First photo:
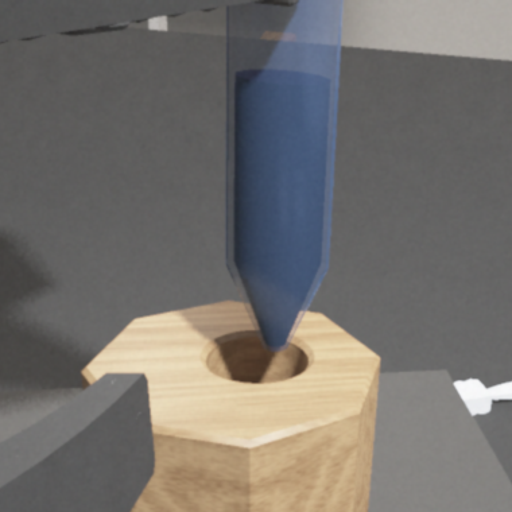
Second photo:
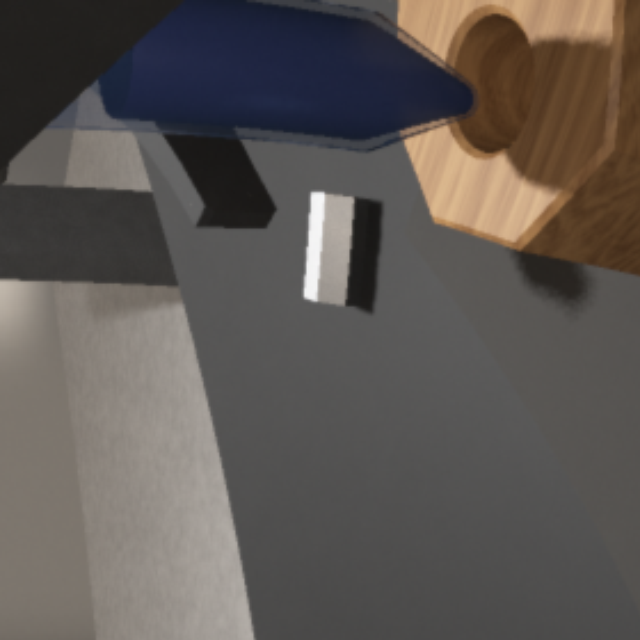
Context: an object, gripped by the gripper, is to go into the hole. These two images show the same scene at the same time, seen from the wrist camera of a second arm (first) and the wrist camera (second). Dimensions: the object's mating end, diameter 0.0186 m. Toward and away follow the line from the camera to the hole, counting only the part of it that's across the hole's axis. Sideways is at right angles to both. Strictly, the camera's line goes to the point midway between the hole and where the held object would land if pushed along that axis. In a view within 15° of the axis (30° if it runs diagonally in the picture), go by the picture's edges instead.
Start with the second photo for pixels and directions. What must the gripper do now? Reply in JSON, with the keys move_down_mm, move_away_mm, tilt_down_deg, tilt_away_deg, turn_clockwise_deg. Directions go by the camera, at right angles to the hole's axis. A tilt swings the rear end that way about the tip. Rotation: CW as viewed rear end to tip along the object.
{"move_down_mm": -3.1, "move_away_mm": -0.9, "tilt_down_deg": -1, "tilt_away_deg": 2, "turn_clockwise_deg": 0}
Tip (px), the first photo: [275, 346]
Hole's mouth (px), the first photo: [257, 355]
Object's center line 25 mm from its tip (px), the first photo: [278, 220]
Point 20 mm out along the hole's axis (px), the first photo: [258, 257]
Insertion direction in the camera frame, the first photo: [-0.09, 0.89, 0.44]
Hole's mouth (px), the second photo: [485, 81]
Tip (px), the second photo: [468, 100]
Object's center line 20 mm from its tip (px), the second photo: [343, 77]
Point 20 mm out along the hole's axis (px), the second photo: [358, 52]
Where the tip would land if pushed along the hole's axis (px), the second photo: [478, 102]
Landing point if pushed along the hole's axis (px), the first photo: [275, 354]
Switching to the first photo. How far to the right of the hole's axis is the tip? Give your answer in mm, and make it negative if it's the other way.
+3.2
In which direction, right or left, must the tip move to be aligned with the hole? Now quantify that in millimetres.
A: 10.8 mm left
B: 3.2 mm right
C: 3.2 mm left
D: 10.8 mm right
C
